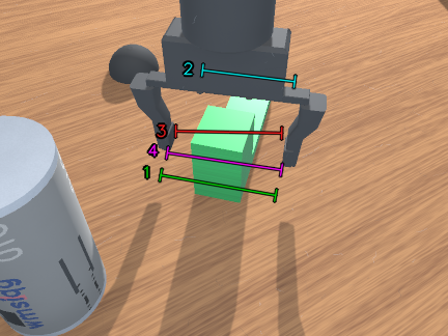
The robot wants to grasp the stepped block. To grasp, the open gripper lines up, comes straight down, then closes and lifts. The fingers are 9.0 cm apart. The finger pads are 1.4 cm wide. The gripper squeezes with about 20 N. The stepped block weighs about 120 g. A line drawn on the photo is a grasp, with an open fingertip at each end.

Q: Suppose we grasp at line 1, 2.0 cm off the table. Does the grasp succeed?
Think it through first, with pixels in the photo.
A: Open fingertips: (160, 175) and (275, 195)
Way in: clear.
The fingers overlap it by 3.7 cm from their tips.
Width at the pads: 3.7 cm
Once gripped, the pads press on it head-on.
Weight: about 120 g
Center of mass: (230, 143), 4.1 cm horizontally from the middle of where it's gripped
The pads can hold that.
Answer: Yes
